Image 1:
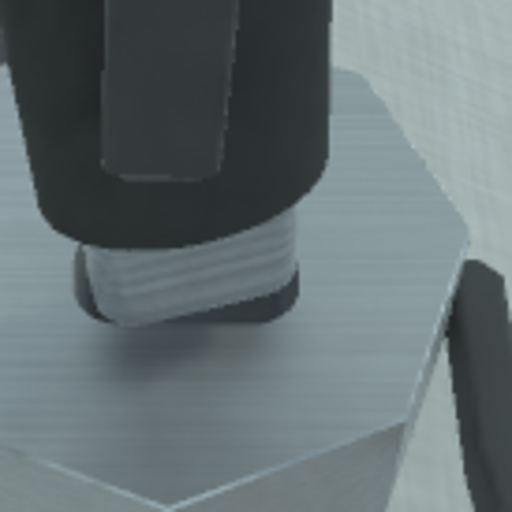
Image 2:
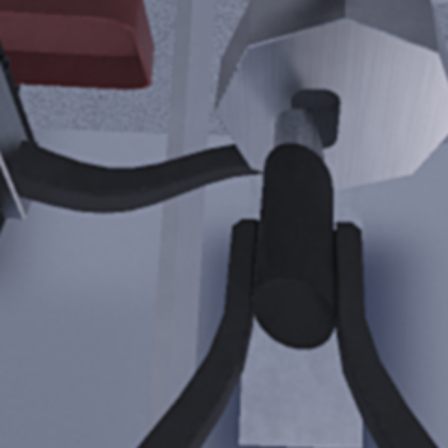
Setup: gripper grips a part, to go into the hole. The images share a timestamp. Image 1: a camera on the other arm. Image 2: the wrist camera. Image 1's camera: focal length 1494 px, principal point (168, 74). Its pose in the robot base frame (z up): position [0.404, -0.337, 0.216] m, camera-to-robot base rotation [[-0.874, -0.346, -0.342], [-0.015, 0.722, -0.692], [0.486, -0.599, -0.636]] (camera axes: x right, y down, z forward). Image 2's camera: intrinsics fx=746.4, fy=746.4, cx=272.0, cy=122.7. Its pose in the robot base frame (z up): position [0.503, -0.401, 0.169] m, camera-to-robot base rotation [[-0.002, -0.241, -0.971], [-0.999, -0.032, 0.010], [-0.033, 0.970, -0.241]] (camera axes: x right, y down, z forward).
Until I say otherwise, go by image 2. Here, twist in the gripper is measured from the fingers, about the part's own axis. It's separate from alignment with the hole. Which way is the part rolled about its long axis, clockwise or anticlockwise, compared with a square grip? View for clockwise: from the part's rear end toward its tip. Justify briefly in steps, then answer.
Across its tip, its midline runs from (282, 139) to (318, 134)
Square in the fingers, that would run from (281, 136) to (318, 137)
So it's rolled about 13° anticlockwise
So: Anticlockwise
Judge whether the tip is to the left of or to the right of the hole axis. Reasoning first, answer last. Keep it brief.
Tip at (300, 137), hole at (314, 120)
Gap along the axis ≈ 4.3 mm
Pushed straight in, it lands at (300, 121)
Its miss has a component of 14.1 px to the left
Scale that way ≈ 4.91 px/mm
Offset = 14.1 / 4.91 = 2.9 mm
So: Left
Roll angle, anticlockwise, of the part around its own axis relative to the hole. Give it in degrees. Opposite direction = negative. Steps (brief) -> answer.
Across its tip, its midline runs from (282, 139) to (318, 134)
Matched to the hole, that would run from (281, 136) to (318, 137)
So it's rolled about 14° anticlockwise
So: 14
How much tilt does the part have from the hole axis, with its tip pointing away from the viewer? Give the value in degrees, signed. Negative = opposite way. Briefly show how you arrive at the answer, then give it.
If it were straight, the part would be seen about 48° from end-on
It's seen about 44° from end-on
Its rear end leans 48 - 44 = 4° toward the viewer, so its tip points away from the viewer
So: 4
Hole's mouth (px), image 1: (185, 272)
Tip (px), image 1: (193, 270)
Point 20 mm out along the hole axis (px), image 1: (188, 108)
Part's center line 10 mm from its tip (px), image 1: (185, 191)
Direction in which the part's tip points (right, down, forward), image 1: [0.07, 0.67, 0.74]
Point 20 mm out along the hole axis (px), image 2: (314, 198)
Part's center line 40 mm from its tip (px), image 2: (294, 310)
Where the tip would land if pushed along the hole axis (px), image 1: (192, 302)
